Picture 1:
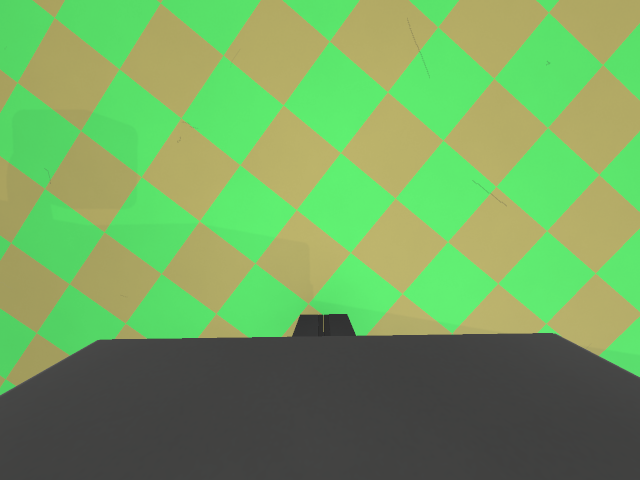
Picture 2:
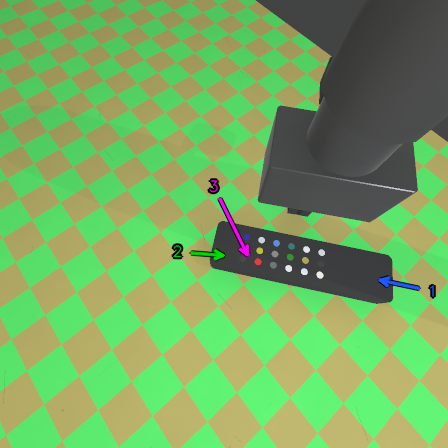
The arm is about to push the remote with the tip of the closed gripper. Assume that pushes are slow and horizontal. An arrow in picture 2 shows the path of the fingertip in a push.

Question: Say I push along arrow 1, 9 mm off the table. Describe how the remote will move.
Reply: It slides along with almost no turn.
